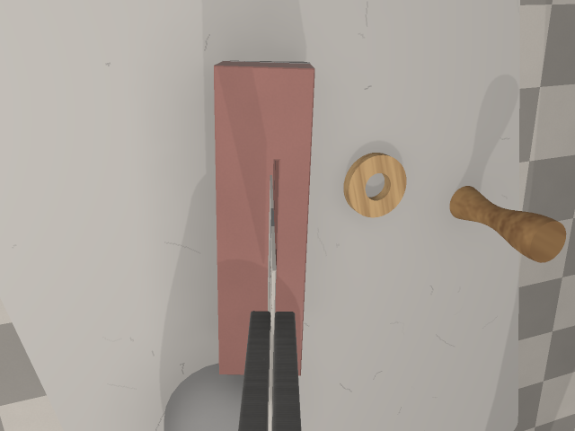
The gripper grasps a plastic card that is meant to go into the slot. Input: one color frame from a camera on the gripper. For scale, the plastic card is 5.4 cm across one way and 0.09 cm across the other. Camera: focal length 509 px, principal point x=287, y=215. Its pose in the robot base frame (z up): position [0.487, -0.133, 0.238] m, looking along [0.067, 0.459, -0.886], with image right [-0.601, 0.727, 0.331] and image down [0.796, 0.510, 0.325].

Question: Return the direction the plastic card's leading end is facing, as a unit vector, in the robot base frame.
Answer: [-0.18, 0.23, -0.96]

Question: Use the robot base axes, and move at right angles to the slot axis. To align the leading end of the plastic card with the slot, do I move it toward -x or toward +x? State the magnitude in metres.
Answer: -x, 0.004 m
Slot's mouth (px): x=275, y=222

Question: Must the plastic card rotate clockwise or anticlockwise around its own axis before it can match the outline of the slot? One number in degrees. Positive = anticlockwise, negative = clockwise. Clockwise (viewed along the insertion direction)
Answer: 0

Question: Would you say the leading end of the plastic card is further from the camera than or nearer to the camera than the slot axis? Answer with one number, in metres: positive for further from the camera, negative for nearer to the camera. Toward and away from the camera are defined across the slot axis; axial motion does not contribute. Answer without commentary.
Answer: 0.003
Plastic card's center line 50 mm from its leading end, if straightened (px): x=267, y=296
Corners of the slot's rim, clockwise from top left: x=275, y=162, x=279, y=162, x=276, y=278, x=272, y=278
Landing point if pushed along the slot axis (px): x=270, y=228

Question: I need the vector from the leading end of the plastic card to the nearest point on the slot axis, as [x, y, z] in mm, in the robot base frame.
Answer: [-3.7, -0.1, 0.7]
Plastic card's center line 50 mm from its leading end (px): x=270, y=297
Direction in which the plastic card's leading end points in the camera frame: [-0.04, -0.34, 0.94]

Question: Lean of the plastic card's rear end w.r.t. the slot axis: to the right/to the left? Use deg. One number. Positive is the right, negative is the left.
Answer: 1
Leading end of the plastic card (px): x=269, y=237
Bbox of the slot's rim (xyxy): [272, 162, 279, 278]
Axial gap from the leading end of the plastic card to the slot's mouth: 0.011 m

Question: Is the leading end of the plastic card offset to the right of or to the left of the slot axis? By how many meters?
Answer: Left, 0.002 m
